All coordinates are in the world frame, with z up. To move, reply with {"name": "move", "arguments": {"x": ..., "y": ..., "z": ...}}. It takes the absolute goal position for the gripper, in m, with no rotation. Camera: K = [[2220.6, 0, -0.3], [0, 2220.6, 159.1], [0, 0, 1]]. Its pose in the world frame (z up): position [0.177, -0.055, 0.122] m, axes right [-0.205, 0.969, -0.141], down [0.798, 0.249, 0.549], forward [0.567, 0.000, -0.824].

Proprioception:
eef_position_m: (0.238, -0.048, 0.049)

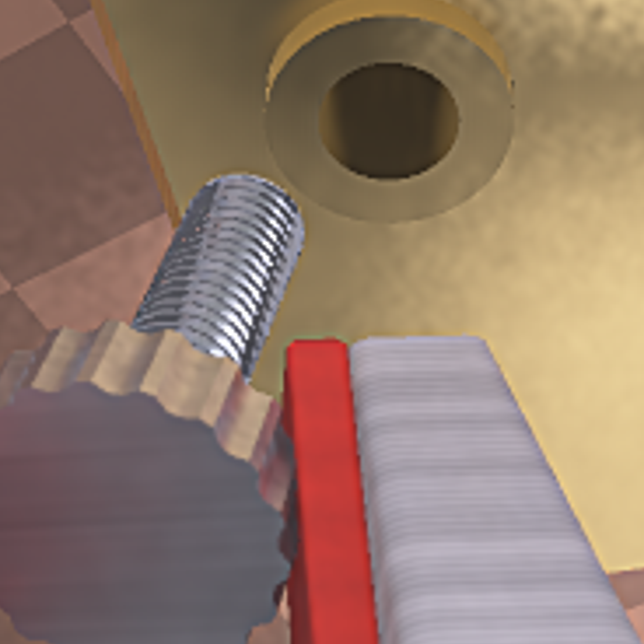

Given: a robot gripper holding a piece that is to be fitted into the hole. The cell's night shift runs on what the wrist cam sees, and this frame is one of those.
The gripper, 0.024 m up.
{"name": "move", "arguments": {"x": 0.238, "y": -0.048, "z": 0.073}}
